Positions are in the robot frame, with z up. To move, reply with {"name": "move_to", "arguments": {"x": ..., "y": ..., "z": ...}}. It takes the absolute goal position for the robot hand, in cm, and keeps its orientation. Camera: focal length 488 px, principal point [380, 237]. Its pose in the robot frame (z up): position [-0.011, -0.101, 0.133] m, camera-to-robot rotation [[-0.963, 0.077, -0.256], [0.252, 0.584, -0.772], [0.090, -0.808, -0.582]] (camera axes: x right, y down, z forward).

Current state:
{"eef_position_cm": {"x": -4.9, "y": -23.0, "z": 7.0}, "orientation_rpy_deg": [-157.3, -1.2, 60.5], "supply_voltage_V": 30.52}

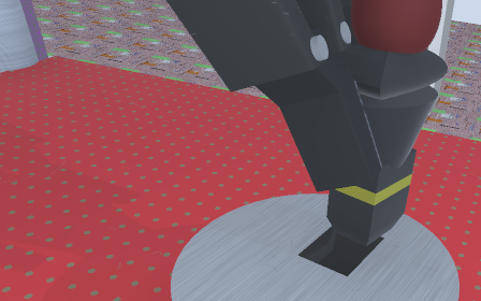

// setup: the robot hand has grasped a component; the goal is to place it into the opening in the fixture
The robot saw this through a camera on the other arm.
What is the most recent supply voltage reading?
30.52 V
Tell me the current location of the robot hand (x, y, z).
{"x": -4.9, "y": -23.0, "z": 7.0}
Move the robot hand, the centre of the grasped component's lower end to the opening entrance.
{"name": "move_to", "arguments": {"x": -4.3, "y": -23.3, "z": 6.2}}
